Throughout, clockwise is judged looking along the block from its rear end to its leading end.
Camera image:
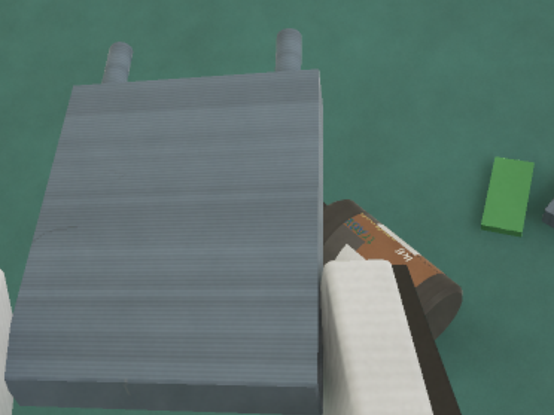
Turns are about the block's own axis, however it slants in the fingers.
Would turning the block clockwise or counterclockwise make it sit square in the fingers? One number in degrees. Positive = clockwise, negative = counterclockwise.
+11
